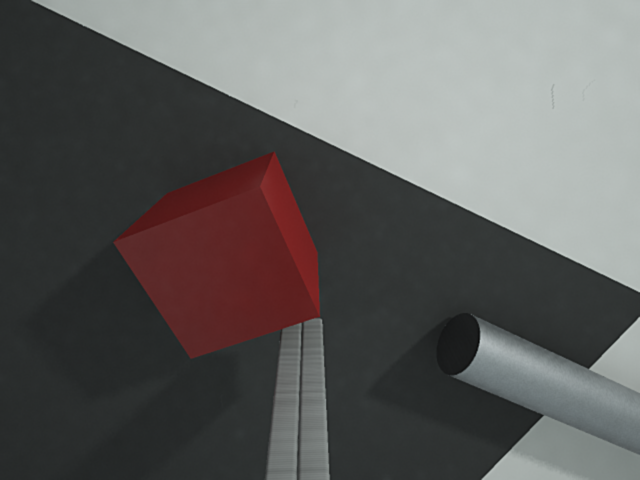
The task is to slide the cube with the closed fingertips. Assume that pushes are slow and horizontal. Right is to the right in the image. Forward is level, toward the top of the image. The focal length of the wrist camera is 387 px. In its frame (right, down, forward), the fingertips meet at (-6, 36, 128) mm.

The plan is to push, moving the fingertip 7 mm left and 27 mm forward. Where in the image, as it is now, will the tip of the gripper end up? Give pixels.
(278, 276)

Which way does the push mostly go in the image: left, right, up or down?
up

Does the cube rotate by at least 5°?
Yes
